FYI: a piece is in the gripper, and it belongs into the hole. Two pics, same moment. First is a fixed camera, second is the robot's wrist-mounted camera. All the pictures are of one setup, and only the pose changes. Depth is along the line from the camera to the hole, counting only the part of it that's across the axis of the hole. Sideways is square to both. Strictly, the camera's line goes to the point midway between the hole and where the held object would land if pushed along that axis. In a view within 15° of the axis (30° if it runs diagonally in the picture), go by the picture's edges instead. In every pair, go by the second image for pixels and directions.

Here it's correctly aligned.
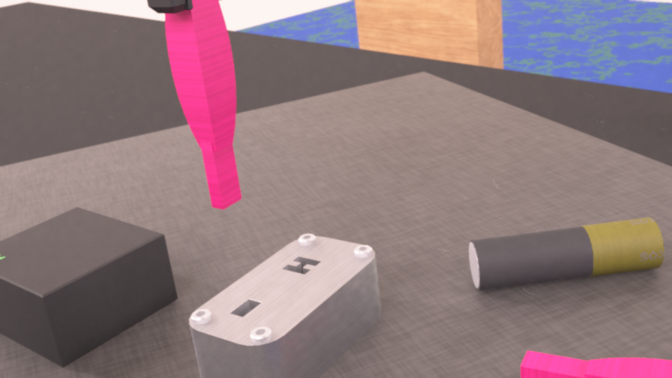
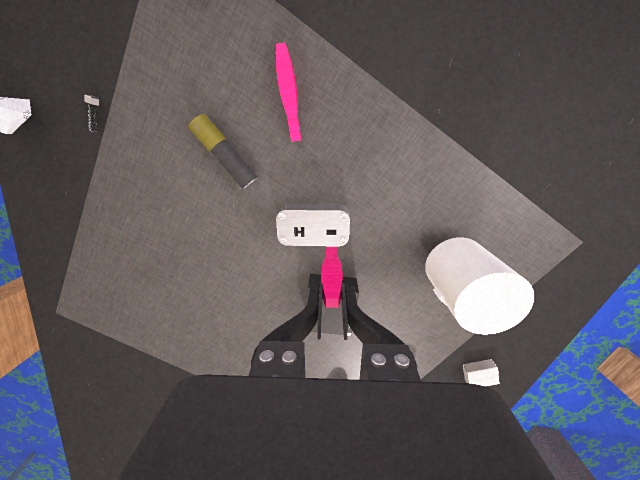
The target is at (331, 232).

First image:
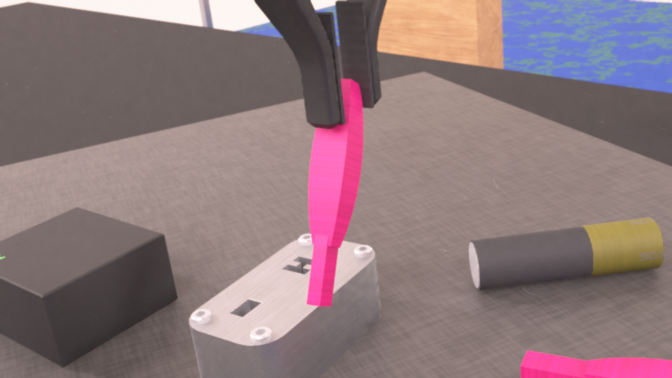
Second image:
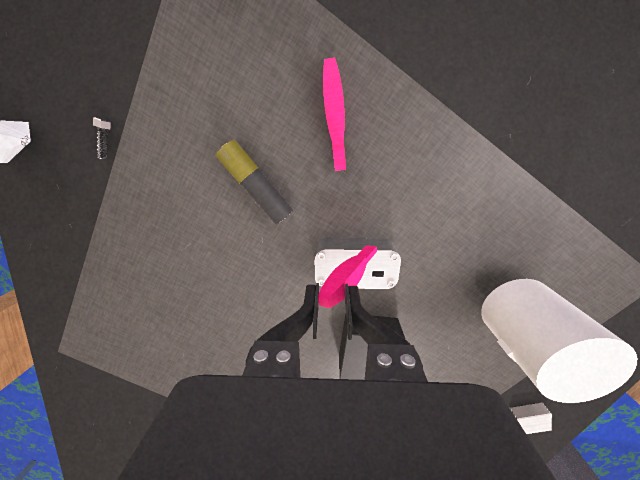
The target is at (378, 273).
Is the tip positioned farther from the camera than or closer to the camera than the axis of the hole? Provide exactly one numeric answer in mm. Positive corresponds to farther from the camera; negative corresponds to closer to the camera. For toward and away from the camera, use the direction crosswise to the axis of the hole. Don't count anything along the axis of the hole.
-24

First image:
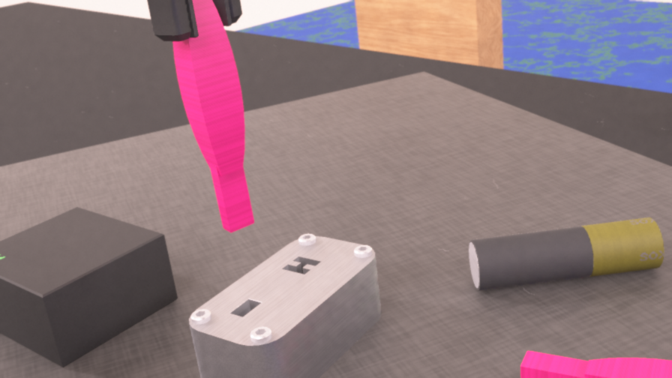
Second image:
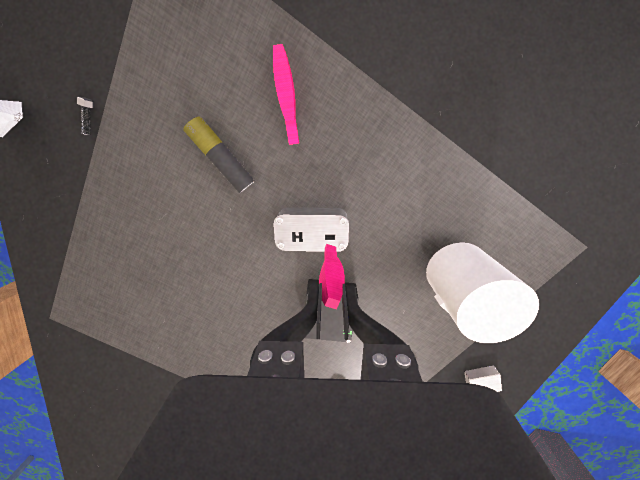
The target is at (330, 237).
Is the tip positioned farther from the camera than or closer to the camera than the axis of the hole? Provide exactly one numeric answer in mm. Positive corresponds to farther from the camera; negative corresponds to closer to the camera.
-3
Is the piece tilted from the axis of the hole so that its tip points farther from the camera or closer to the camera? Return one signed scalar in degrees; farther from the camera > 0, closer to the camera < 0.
-2

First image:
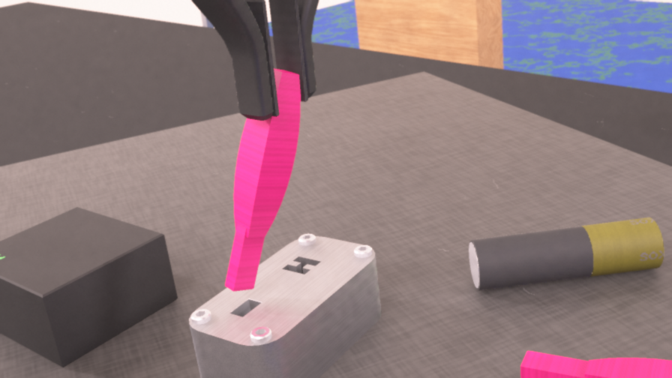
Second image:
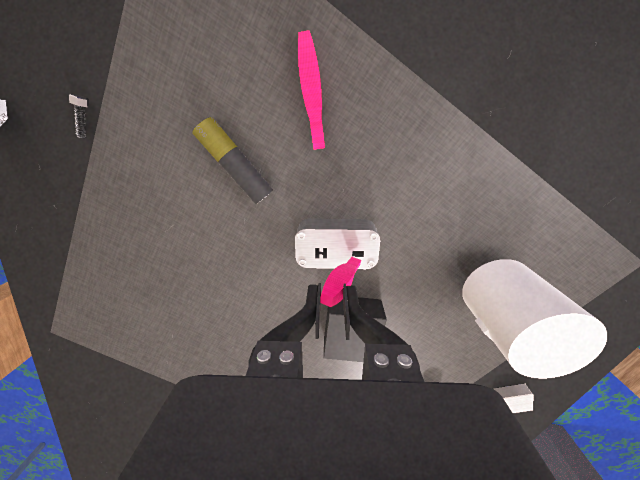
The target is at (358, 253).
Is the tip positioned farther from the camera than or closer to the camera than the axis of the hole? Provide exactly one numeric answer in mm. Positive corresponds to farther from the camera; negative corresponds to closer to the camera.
3
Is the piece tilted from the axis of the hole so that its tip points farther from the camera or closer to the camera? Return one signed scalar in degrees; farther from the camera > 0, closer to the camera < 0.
14

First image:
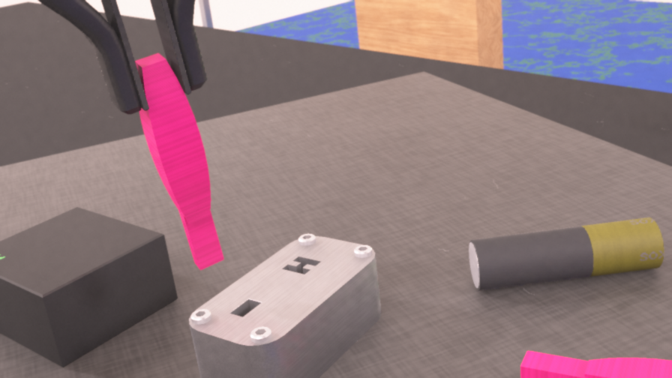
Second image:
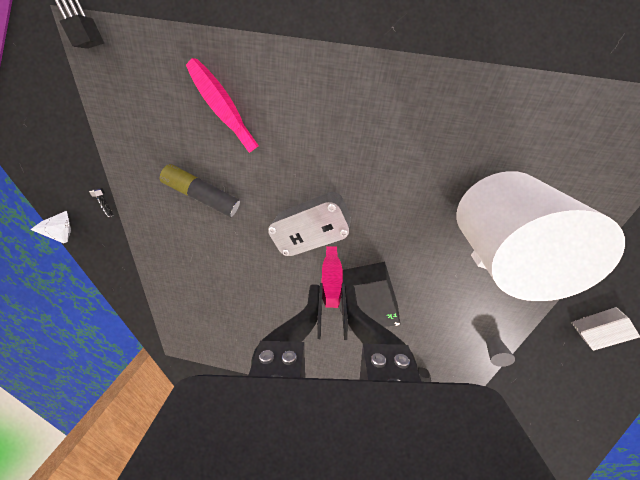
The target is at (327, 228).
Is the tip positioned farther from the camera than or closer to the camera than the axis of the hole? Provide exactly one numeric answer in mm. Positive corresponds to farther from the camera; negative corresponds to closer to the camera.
10
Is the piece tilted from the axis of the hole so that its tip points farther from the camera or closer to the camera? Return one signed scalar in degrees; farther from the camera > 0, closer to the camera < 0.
9

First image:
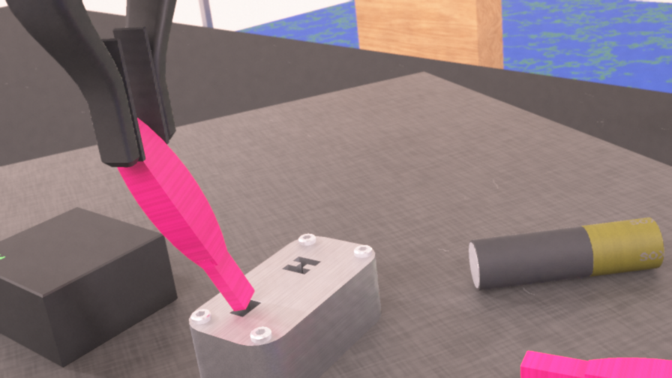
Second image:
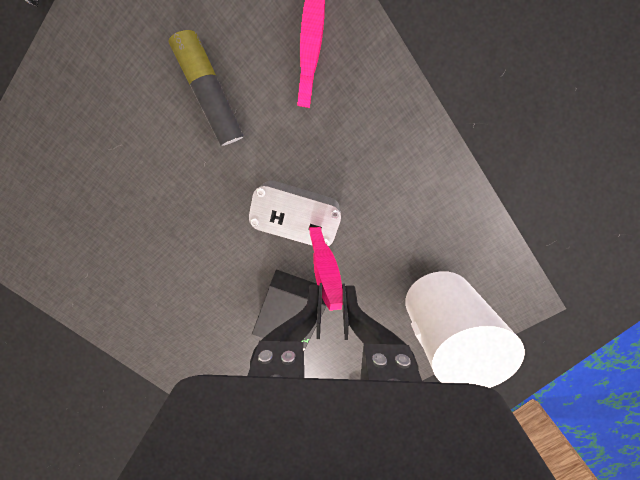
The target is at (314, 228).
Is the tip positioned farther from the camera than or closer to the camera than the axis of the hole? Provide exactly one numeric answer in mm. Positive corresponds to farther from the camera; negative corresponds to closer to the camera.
0
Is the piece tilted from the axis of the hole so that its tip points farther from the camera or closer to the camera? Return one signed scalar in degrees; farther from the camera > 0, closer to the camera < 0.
-16
